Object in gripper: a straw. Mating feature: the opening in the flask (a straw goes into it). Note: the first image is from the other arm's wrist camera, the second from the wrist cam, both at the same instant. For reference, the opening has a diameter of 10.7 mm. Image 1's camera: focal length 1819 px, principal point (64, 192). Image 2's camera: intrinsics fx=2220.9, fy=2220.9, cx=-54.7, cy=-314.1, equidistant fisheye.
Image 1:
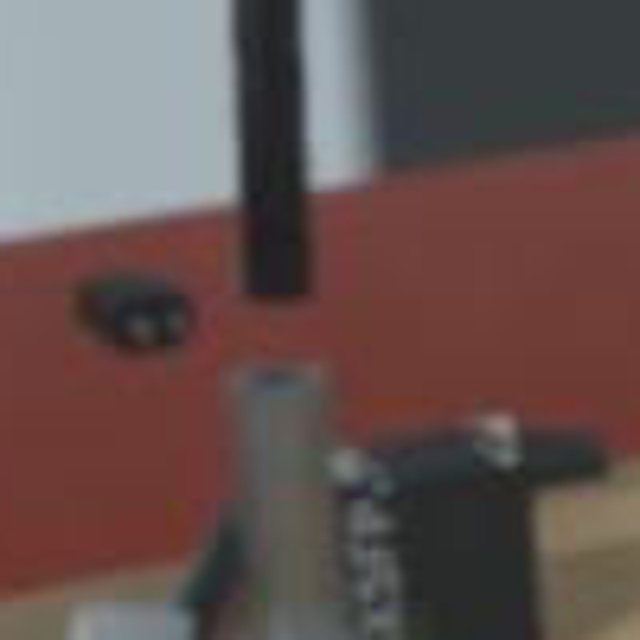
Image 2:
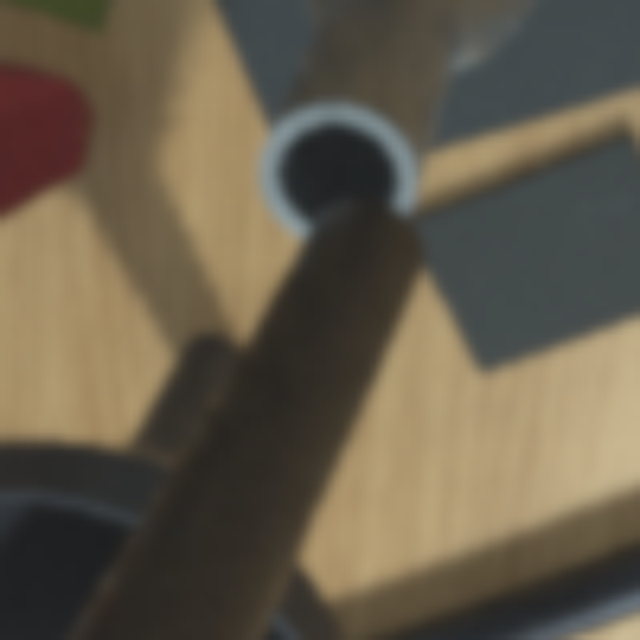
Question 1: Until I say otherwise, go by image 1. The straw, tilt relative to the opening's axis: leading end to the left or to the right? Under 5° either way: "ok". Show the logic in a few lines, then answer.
Leading end at (277, 297)
30 mm back along its center line: (269, 77)
If it were straight, that would be at (257, 79)
The difference has a component of 12.6 px to the right
At about 7.5 px/mm, that's 12.6 / 7.5 = 1.7 mm
Its rear end leans asin(1.7 / 30) = 3° that way, so its leading end points to the left
=> ok

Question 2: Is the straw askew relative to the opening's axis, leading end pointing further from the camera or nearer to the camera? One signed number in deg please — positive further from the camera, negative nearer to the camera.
-4

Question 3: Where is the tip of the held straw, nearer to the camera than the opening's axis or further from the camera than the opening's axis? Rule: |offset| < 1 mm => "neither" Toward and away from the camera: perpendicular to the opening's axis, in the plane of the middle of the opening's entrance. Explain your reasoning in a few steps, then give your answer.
Image 1: leading end at (277, 297), opening at (276, 377)
Image 2: leading end at (364, 253), opening at (337, 178)
Let g be the gap along the axis, d the offset away from image 1's camera, and s the offset to the right in image 1
s ≈ 1.3 mm
In image 1 it looks 10.8 mm out along the axis: 0.97 g + 0.26 d = 10.8
In image 2 it looks 4.2 mm across the axis (right is positive): -0.99 d + 0.12 s = 4.2
Solving: g = 12.2 mm, d = -4.1 mm
=> nearer
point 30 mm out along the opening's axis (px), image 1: (255, 165)
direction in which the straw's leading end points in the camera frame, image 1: [0.05, 1.00, 0.09]
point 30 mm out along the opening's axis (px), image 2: (270, 355)
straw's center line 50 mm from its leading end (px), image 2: (202, 573)
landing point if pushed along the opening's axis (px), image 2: (386, 186)
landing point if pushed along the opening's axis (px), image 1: (286, 384)
